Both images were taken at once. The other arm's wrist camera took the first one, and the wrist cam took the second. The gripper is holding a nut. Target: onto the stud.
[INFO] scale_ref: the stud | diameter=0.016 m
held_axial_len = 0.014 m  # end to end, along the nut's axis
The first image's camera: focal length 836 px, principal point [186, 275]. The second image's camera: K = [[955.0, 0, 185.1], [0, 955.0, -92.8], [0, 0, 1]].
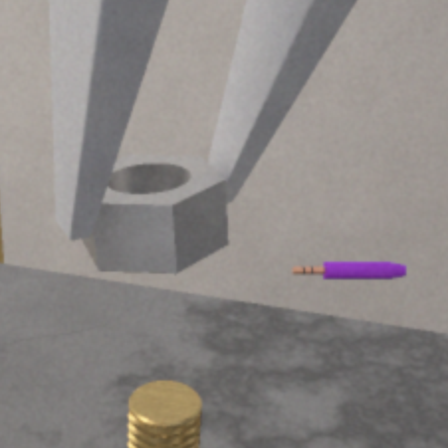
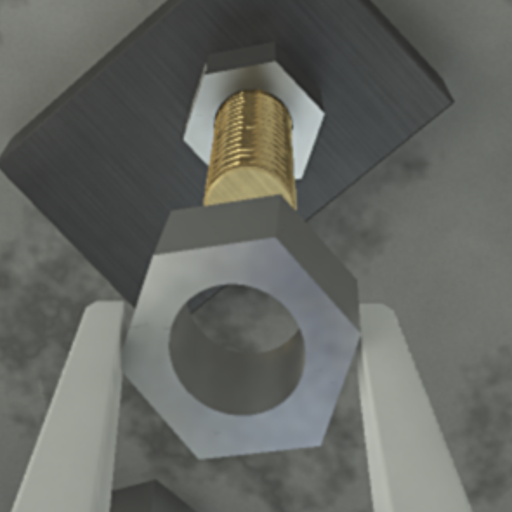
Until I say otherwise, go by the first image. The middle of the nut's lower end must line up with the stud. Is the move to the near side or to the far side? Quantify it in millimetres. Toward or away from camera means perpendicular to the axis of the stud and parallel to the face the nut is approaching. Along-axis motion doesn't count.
Near side, 4.8 mm

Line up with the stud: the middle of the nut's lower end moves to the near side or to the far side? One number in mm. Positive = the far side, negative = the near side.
-4.8

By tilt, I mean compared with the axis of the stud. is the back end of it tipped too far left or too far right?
left

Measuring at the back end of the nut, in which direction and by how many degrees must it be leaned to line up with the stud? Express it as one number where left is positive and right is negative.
-5°

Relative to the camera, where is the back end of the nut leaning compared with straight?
Away from the camera

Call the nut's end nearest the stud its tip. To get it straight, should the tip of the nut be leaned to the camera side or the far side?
Lean it 2° to the far side.
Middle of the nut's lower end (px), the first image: [153, 243]
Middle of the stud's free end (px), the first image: [165, 400]
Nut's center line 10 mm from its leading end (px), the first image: [149, 195]
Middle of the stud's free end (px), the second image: [249, 210]
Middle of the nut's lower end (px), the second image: [246, 294]
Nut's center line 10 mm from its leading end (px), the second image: [239, 334]
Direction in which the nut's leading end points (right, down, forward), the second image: [0.15, -0.09, 0.99]
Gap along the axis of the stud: 34.6 mm
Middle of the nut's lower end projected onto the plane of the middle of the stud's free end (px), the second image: [250, 178]
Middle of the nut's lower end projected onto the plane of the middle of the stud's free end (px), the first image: [150, 386]
